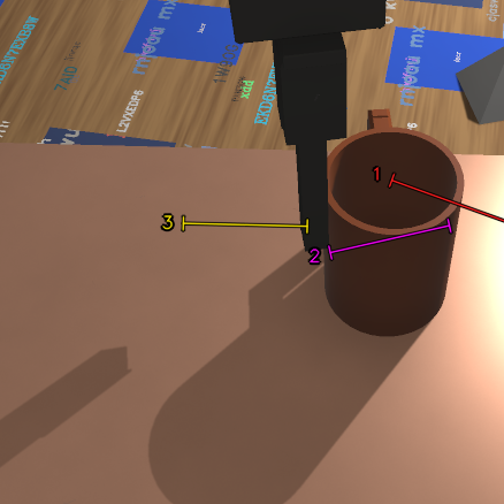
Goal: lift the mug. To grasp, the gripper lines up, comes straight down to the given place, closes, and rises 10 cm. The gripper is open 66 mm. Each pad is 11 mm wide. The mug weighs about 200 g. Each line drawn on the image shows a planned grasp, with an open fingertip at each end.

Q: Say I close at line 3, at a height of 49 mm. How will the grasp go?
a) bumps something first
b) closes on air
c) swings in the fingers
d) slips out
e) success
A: a
